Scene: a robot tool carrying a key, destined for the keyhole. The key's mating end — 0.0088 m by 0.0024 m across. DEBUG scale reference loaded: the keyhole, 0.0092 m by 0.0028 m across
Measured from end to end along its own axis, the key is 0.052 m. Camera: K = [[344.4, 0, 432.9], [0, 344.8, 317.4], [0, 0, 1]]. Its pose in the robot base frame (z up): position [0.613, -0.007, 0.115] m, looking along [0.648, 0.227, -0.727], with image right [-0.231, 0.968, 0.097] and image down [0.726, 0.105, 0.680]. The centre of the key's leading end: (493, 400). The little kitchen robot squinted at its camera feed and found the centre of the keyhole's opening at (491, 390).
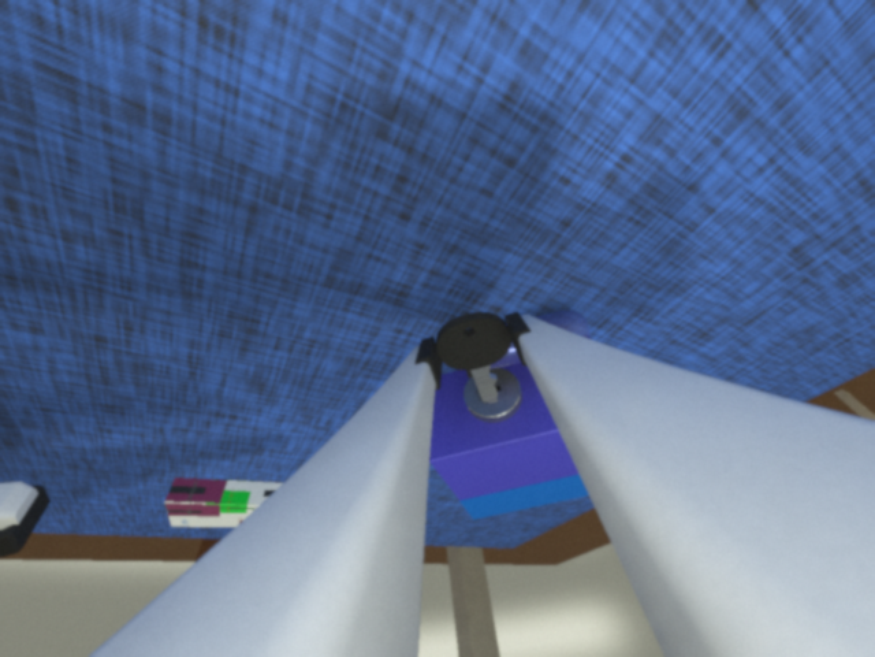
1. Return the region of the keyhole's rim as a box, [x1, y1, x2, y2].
[481, 385, 501, 395]
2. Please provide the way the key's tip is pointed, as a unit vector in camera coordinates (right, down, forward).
[0.30, 0.68, 0.67]
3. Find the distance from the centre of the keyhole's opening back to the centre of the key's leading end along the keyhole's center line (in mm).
11.1 mm
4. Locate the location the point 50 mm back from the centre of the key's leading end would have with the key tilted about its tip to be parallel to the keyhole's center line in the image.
(465, 321)
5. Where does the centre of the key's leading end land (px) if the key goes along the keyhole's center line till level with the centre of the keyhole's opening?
(498, 412)
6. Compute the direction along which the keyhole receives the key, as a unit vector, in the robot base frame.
[0.86, 0.52, 0.00]
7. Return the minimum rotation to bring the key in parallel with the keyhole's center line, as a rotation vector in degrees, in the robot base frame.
[0, 0, 0]
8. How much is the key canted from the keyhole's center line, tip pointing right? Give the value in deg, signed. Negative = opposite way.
0.0
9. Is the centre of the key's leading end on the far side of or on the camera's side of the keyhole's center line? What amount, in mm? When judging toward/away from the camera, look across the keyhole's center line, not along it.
Camera's side, 12.2 mm
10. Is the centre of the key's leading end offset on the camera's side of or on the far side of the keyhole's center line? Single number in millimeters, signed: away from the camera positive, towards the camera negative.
-12.2
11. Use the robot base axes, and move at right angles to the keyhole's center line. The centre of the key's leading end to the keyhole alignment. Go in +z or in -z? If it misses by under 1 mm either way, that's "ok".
-z
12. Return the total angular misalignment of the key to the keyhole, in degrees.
0.0 degrees
